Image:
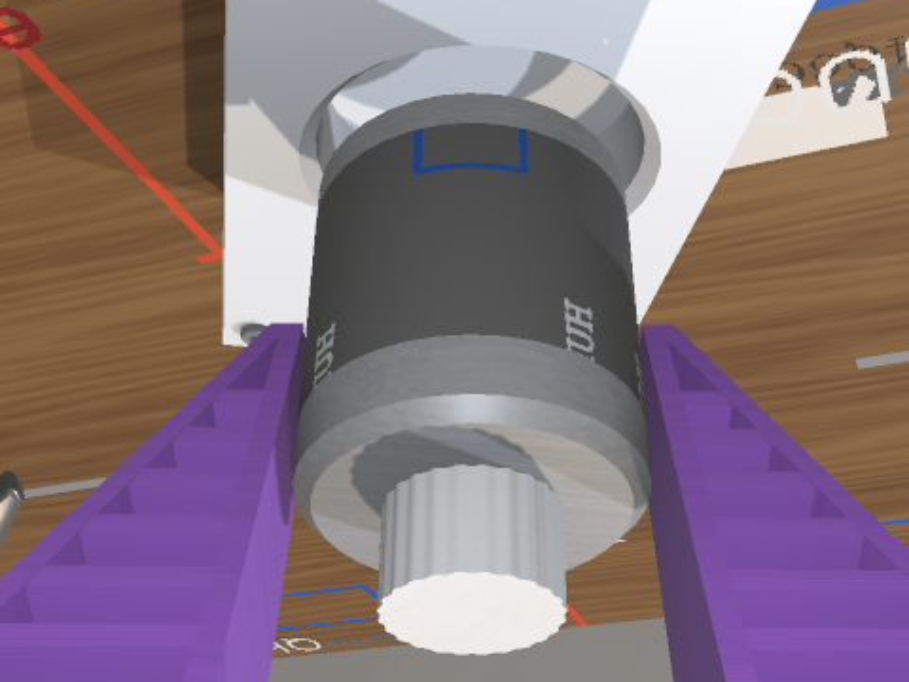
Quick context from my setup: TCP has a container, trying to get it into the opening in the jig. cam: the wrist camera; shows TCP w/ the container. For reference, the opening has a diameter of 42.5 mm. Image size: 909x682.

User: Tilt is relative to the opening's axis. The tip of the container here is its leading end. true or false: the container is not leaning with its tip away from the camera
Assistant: false

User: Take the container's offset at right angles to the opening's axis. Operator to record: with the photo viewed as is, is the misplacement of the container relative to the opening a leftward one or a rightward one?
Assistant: Leftward

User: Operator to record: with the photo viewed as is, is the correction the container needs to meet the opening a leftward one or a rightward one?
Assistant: Rightward

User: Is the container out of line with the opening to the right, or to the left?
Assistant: left
